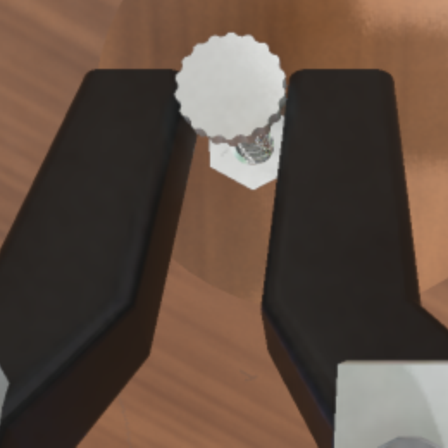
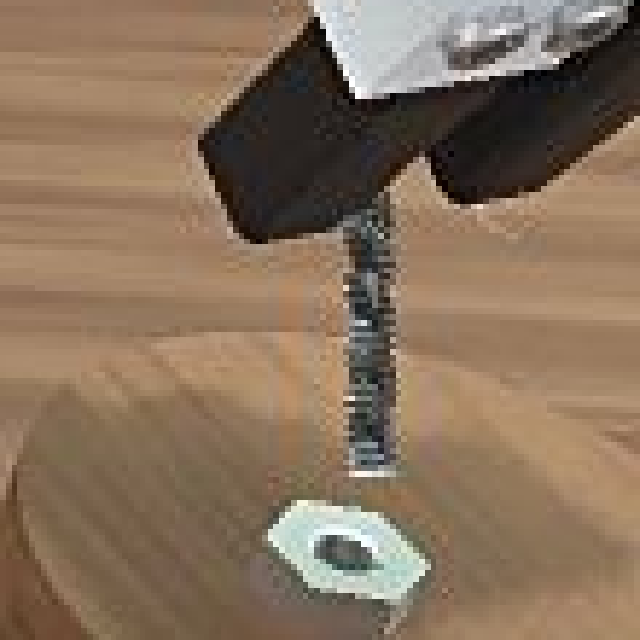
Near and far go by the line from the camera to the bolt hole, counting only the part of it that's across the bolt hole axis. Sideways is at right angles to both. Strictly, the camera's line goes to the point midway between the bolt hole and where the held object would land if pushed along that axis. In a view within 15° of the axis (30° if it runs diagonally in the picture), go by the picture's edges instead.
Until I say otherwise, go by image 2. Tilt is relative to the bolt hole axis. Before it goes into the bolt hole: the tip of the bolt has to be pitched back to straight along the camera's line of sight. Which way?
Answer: Away from the lens

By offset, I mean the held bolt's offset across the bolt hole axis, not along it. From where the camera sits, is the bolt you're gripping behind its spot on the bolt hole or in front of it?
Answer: Behind

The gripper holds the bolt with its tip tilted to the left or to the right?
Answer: The tip is tilted to the right.
